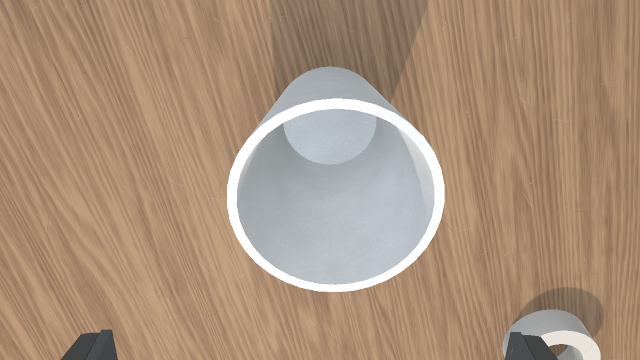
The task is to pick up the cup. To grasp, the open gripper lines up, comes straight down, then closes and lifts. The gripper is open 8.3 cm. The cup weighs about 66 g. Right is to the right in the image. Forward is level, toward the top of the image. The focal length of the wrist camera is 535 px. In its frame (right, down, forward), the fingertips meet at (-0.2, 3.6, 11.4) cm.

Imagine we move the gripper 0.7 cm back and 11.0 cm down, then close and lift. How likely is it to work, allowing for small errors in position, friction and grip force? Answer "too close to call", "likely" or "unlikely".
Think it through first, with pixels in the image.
Open fingertips: (211, 169) and (416, 171)
Their height above the table: 6.3 cm
Way in: a finger hits the cup at (436, 191).
Answer: unlikely

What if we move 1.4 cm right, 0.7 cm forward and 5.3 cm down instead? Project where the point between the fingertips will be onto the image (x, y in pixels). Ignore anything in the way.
(359, 205)

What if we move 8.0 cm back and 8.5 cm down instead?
(314, 351)

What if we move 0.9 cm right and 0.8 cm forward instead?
(354, 320)

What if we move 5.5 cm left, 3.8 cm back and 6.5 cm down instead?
(157, 300)

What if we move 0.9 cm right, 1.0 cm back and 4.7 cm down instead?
(341, 262)
